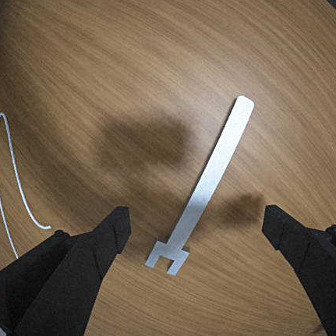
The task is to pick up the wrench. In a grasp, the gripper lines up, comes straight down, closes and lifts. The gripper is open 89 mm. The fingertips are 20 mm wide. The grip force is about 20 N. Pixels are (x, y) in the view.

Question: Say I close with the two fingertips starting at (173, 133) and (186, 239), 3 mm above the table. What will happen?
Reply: A finger hits the wrench on the way in.
